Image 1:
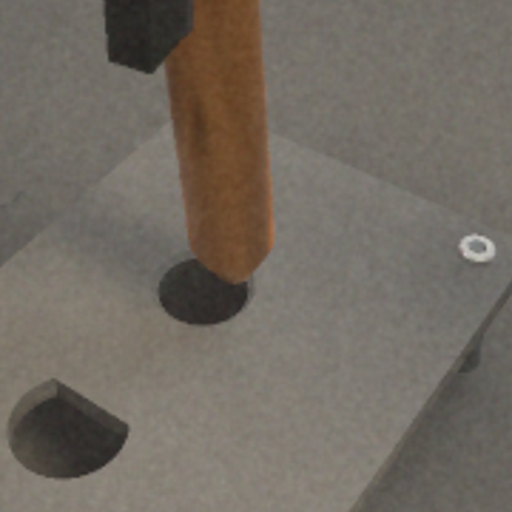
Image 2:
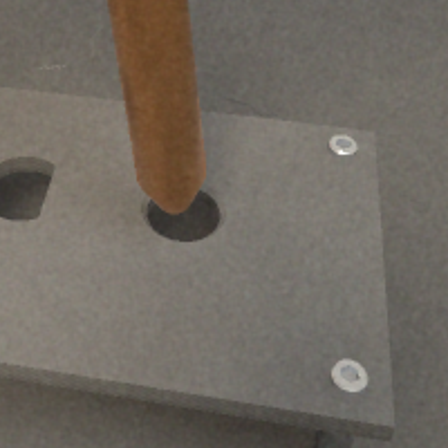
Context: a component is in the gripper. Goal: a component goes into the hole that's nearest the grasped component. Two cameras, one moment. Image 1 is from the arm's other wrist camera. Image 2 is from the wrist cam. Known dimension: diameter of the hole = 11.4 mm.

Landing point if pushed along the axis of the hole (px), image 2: (173, 236)
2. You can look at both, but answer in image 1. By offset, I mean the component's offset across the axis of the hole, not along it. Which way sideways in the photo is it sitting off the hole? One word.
right
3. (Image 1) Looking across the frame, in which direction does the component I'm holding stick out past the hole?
To the right.
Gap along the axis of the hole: 7.3 mm
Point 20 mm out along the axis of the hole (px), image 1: (198, 165)
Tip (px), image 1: (234, 267)
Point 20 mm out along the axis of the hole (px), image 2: (189, 111)
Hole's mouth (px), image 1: (203, 285)
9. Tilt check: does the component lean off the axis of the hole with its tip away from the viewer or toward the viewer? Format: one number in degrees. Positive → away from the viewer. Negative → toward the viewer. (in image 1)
7
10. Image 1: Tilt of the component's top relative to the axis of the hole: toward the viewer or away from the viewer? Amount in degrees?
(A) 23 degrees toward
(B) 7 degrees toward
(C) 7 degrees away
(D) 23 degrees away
B
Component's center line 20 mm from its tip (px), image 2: (161, 98)
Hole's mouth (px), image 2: (183, 209)
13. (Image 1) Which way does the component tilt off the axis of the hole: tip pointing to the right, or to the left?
Right
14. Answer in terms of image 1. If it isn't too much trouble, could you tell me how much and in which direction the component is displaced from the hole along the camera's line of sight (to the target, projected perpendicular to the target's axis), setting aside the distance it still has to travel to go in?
4.0 mm toward the camera
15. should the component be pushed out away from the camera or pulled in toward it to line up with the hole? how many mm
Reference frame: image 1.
pushed out away from the camera, 4.0 mm
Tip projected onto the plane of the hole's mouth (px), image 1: (235, 309)
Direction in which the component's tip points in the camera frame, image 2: [0.13, 0.81, 0.57]
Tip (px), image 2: (175, 201)
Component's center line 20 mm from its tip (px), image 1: (223, 155)
